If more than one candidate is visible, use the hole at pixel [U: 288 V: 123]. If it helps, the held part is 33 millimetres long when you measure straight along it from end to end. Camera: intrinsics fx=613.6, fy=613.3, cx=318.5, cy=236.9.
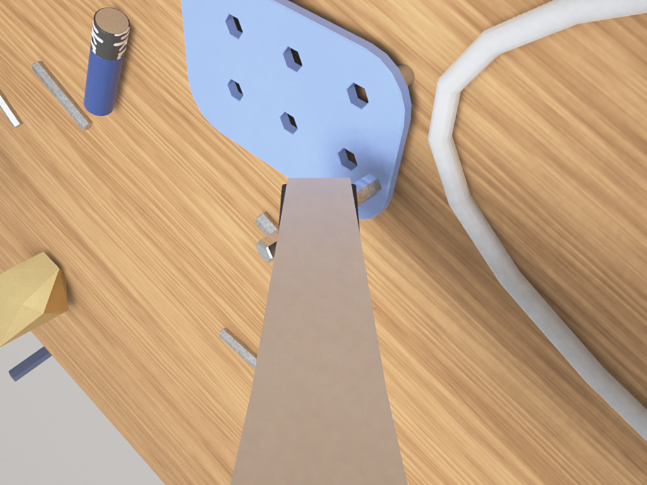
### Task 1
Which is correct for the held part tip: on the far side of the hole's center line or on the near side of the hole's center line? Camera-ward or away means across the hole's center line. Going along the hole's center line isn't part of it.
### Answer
Near side
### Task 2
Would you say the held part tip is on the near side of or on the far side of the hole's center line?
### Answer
Near side
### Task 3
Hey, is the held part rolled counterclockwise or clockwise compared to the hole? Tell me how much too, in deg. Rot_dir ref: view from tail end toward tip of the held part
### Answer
8° counterclockwise
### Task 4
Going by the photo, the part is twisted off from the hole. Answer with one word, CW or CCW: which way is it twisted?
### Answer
CCW
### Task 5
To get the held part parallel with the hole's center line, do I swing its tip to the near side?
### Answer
No
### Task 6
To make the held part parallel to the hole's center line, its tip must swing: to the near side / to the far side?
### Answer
Far side
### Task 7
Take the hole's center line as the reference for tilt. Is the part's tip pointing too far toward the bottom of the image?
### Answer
Yes
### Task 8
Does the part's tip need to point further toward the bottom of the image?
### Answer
No
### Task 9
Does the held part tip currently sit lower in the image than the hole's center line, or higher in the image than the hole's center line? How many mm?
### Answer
23.1 mm lower
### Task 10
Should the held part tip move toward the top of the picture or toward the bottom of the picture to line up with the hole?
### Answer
Up
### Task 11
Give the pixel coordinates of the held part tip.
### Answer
(374, 183)
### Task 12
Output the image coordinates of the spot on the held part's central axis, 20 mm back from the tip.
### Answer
(309, 223)
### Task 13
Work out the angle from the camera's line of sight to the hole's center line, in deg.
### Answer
53
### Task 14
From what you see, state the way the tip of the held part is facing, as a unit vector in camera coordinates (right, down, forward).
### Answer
[0.72, -0.46, 0.52]
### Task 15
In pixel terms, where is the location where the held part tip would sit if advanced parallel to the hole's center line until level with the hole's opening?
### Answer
(382, 176)
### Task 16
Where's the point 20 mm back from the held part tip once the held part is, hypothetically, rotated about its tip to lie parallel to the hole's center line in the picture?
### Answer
(316, 229)
